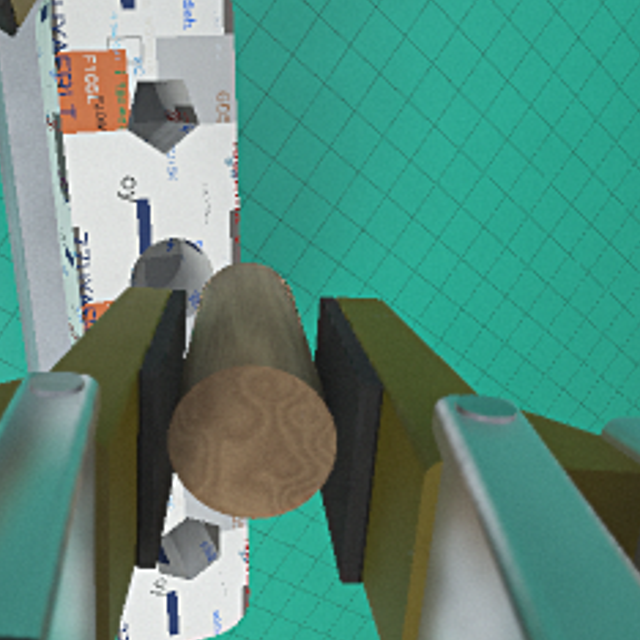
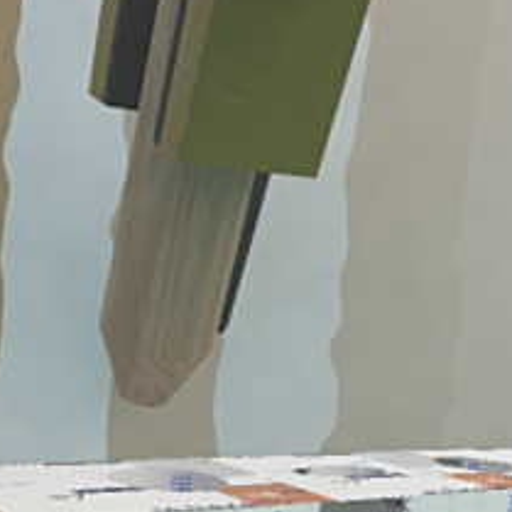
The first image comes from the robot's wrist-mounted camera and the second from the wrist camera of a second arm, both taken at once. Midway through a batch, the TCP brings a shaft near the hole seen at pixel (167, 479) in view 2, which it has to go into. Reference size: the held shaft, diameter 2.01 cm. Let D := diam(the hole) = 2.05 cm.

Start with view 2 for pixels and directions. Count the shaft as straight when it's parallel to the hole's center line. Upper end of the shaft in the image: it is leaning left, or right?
right
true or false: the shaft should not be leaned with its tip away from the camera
true
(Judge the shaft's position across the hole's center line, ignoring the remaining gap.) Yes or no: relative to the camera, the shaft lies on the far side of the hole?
Yes
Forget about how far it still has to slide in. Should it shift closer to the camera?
Yes
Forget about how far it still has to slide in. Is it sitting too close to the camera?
No
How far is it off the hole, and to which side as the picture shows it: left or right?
5.1 mm to the left
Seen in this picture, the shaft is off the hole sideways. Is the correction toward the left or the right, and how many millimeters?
Toward the right, 5.1 mm
